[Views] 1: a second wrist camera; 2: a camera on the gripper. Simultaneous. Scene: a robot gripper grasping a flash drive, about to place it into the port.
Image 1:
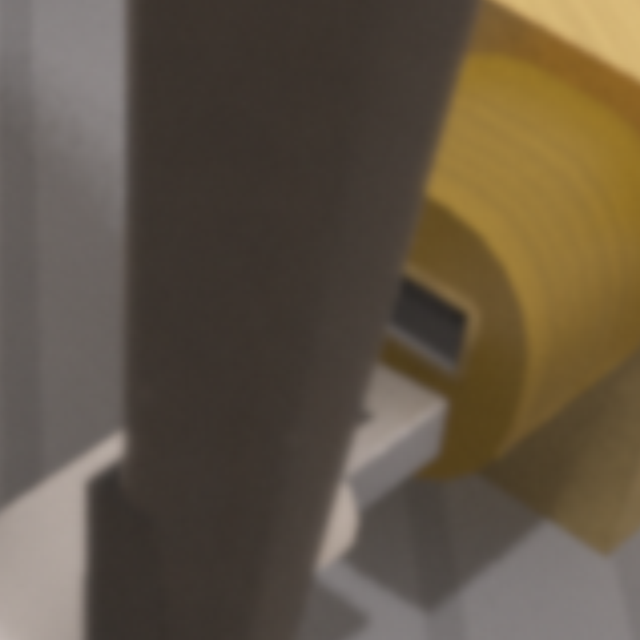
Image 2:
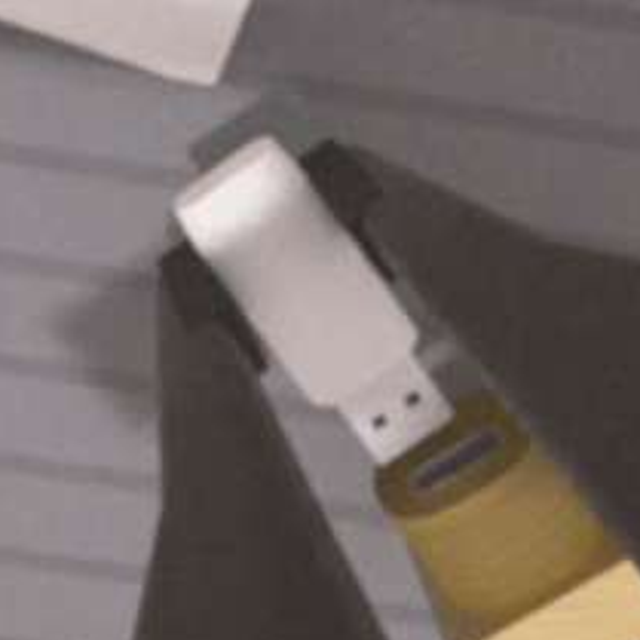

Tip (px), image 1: (374, 389)
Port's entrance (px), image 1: (392, 299)
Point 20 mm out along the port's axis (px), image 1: (202, 430)
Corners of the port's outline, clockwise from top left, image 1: (330, 225), (471, 313), (455, 372), (317, 285)
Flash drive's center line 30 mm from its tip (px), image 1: (79, 600)
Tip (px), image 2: (414, 434)
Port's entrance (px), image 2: (454, 460)
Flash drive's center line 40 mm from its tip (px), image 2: (247, 207)
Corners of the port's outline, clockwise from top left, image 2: (409, 474), (489, 426), (499, 445), (417, 494)
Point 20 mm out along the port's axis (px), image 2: (372, 349)
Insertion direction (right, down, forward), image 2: [0.59, 0.77, 0.26]
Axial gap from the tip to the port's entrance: 4.1 mm
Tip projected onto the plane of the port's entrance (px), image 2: (429, 455)
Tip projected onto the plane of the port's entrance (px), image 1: (410, 364)

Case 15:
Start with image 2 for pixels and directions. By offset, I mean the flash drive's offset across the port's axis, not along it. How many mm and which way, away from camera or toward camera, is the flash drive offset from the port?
4.1 mm away from the camera.

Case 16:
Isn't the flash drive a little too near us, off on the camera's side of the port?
No

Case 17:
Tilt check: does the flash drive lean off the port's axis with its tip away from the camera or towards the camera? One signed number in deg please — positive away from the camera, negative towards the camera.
0

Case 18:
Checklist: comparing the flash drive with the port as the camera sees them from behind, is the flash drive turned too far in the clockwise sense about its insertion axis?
No

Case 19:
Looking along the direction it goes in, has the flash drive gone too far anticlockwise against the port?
Yes
